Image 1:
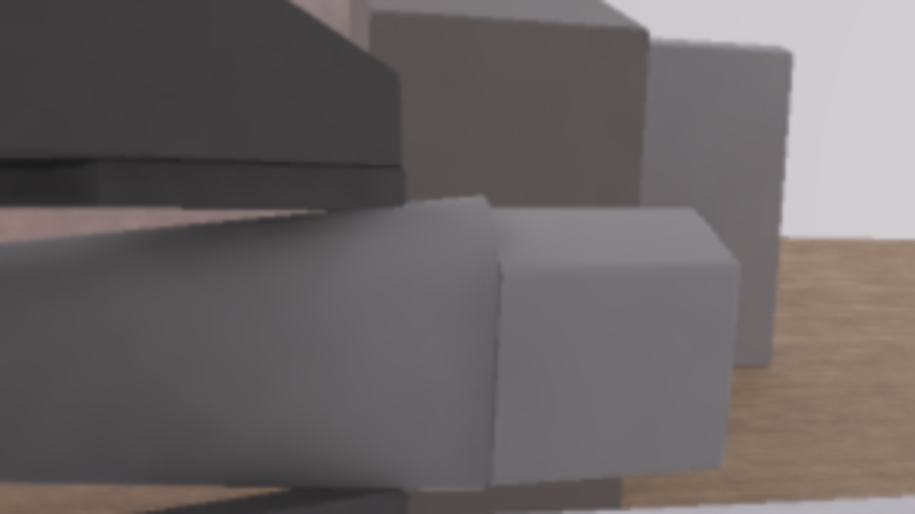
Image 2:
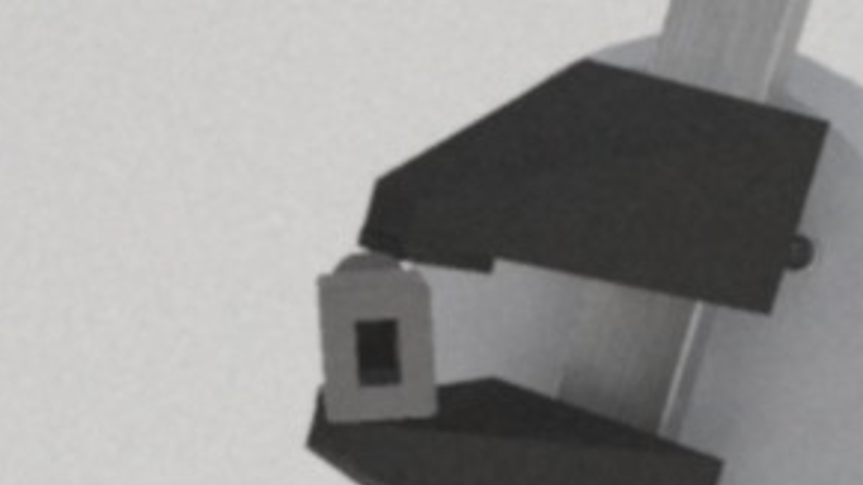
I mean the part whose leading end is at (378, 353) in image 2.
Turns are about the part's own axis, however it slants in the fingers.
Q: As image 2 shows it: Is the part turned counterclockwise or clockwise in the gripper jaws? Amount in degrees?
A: counterclockwise, 18 deg

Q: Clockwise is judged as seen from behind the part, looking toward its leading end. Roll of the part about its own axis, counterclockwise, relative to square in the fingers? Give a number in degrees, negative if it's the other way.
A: -18

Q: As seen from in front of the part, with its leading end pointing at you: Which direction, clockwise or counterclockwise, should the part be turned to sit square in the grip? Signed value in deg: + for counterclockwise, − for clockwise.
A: -18

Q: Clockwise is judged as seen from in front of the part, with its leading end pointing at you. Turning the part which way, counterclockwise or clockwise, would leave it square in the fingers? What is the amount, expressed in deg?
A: clockwise, 18 deg
